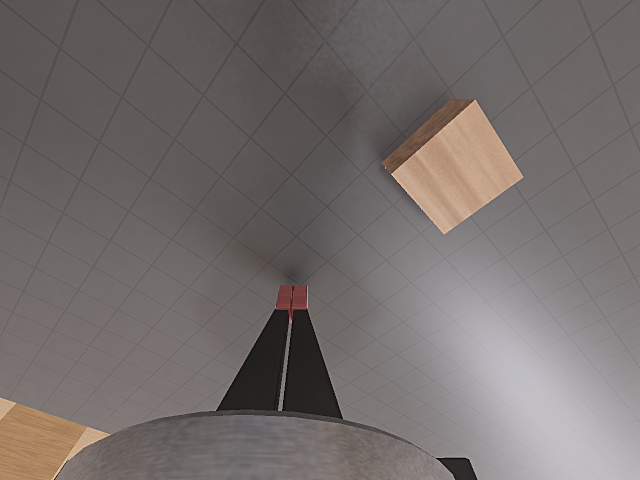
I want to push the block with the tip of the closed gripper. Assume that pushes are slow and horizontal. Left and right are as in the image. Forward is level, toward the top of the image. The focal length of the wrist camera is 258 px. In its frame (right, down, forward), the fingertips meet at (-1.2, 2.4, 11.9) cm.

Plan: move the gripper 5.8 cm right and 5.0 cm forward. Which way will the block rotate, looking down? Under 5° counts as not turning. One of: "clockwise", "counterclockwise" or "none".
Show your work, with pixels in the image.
The push goes from (293, 292) to (444, 186).
In the image, it goes mostly right.
The center of mass is at (447, 169).
The push's line passes below the center of mass.
Pushing right, below the center of mass, turns it counterclockwise.
Answer: counterclockwise

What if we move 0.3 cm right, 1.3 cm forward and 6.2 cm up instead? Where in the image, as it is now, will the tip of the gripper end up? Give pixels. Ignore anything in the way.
(280, 433)

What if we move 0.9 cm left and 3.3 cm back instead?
(279, 340)
